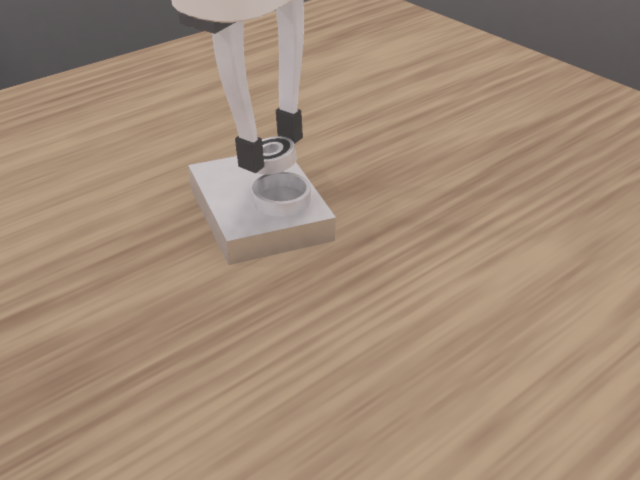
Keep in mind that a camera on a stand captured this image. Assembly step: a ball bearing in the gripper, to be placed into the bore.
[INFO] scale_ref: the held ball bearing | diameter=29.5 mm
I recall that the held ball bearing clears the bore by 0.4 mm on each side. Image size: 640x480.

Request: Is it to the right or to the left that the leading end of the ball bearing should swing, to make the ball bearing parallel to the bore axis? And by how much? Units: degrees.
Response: 11 deg left
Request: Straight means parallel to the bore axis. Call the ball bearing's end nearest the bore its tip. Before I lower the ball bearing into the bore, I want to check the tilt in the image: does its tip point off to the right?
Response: Yes
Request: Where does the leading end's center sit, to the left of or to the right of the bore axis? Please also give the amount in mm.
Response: 4 mm left
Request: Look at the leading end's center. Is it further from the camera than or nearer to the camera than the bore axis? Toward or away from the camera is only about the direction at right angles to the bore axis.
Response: further
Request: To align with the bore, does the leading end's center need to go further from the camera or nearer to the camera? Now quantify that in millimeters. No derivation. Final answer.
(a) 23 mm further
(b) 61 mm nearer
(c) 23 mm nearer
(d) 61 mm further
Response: c
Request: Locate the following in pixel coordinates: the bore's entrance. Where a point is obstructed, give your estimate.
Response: [281, 187]
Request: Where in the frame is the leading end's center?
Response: [273, 161]
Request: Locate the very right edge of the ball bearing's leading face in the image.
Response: [297, 157]
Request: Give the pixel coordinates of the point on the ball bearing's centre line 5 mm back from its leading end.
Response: [272, 154]
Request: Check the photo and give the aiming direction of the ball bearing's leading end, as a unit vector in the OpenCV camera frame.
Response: [0.18, 0.79, 0.59]
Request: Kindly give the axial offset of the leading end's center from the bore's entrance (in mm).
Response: 4
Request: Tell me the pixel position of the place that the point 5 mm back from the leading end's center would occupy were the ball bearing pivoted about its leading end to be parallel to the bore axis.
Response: [273, 154]
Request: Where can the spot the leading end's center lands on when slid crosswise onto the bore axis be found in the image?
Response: [281, 181]
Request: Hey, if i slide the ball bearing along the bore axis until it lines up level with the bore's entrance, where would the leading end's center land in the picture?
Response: [274, 167]
